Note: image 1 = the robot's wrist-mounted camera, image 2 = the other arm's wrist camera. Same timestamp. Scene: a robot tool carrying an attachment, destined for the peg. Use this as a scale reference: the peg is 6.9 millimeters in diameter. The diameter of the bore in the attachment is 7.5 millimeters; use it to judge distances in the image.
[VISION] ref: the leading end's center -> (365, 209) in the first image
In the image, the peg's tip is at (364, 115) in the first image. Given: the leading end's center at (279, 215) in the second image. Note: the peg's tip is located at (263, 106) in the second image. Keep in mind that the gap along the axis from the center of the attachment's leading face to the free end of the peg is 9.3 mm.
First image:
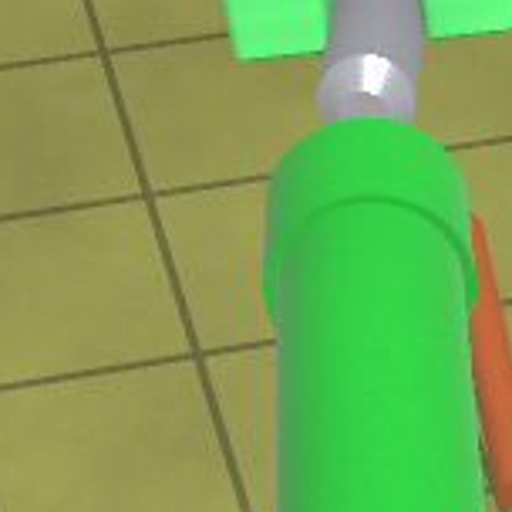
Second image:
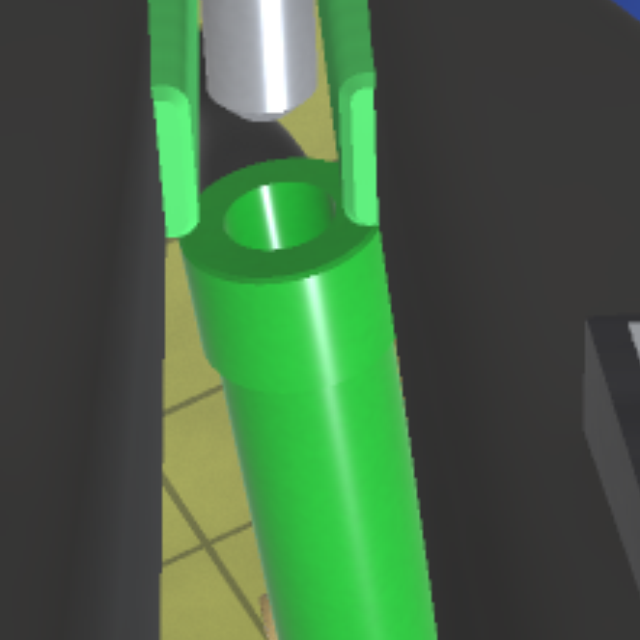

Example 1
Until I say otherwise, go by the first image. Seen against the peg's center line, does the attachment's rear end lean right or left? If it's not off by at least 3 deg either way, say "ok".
Right
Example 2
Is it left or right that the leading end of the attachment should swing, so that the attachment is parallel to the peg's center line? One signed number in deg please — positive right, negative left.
6
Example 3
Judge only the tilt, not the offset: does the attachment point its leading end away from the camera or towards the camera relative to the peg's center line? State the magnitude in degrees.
Away, 2 deg
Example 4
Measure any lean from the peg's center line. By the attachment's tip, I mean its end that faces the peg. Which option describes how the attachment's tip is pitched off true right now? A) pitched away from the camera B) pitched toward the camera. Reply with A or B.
A
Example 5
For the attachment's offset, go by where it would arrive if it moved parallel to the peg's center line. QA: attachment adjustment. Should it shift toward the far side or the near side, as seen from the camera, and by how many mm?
Near side, 1.0 mm
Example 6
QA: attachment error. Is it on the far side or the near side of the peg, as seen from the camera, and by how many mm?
Far side, 1.0 mm
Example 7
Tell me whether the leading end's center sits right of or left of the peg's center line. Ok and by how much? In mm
Right, 0.9 mm
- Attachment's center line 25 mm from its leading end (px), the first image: (377, 450)
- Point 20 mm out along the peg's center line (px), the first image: (340, 295)
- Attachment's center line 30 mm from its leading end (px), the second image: (343, 549)
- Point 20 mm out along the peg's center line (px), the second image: (278, 355)
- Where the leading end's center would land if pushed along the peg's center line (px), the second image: (272, 95)
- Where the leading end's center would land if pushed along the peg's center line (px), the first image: (375, 129)
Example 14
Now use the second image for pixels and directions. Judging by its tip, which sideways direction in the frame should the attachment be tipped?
Right
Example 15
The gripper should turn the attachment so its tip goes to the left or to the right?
So the tip goes to the right.
